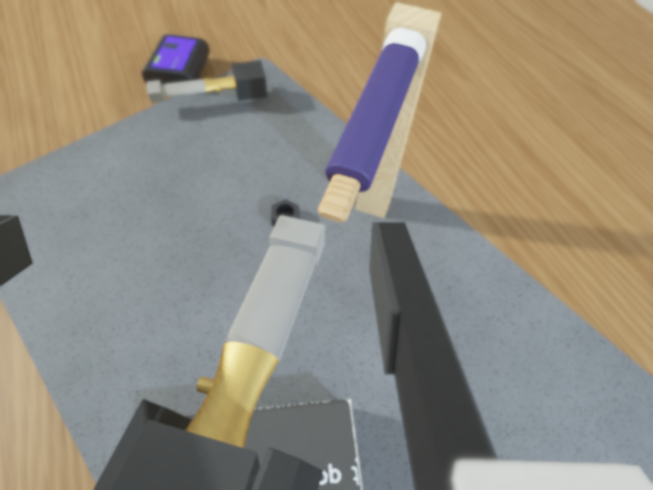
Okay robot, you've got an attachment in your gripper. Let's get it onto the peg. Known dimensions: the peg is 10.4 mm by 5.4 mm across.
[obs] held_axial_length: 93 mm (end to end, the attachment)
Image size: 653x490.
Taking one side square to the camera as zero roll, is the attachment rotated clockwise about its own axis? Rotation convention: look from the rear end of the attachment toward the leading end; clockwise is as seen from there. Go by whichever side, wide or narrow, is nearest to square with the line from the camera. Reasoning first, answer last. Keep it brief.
Across its leading end, its midline runs from (280, 225) to (325, 235)
Square to the camera, that would run from (281, 221) to (324, 239)
So it's rolled about 15° counterclockwise
Final answer: No
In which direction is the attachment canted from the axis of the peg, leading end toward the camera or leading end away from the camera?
Away
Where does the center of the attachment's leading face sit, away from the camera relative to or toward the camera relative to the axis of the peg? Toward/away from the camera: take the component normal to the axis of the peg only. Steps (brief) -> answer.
Leading end at (302, 230), peg at (331, 217)
Gap along the axis ≈ 11.6 mm
Pushed straight on, it lands at (315, 203)
Its miss has a component of 6.1 px toward the camera
Scale that way ≈ 1.72 px/mm
Offset = 6.1 / 1.72 = 3.5 mm
Final answer: Toward
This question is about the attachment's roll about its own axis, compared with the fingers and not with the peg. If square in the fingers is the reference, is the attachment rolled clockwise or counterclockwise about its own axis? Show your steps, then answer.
Across its leading end, its midline runs from (280, 225) to (325, 235)
Square in the fingers, that would run from (281, 231) to (324, 229)
So it's rolled about 19° clockwise
Final answer: Clockwise
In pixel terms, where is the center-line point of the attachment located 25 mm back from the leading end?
(276, 292)
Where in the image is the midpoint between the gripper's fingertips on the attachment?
(228, 432)
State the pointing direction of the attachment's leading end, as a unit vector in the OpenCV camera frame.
[0.25, -0.70, 0.66]
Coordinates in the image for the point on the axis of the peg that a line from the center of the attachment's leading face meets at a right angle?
(319, 244)
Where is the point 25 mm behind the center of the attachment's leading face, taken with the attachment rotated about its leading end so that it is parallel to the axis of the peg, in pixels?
(270, 298)
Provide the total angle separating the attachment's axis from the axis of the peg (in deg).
11
